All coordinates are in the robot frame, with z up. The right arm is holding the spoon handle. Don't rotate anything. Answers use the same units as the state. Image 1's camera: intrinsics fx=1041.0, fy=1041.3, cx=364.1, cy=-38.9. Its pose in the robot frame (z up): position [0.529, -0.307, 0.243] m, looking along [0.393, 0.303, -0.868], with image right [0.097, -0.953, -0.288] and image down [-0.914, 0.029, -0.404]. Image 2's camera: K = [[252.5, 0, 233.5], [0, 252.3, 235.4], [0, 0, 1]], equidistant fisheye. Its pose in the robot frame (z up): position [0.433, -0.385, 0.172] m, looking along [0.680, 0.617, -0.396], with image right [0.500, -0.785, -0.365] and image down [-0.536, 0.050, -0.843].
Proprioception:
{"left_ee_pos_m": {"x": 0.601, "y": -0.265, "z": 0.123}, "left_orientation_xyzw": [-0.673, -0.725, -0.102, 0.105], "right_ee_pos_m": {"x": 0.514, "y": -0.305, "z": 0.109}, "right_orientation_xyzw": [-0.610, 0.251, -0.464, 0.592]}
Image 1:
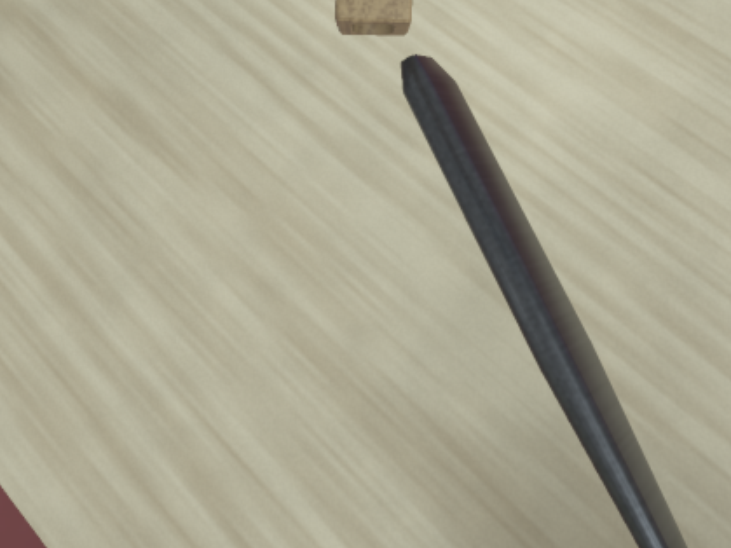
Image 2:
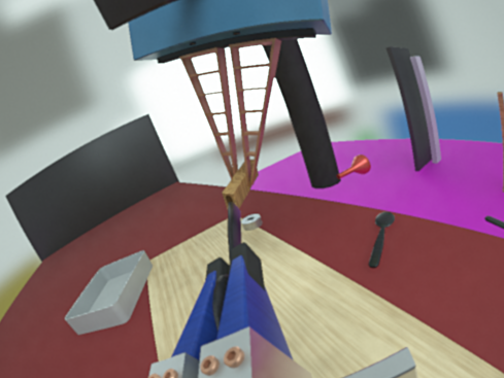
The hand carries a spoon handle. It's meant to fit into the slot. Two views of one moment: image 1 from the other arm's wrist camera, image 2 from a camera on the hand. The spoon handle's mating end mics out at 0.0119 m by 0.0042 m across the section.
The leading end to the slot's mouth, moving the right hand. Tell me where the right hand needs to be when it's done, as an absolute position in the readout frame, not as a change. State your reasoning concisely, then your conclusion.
Now at {"x": 0.514, "y": -0.305, "z": 0.109}
Move by {"x": 0.004, "y": 0.006, "z": 0.002}
x: 0.514 + 0.004 = 0.518
y: -0.305 + 0.006 = -0.299
z: 0.109 + 0.002 = 0.111
=> {"x": 0.518, "y": -0.299, "z": 0.111}
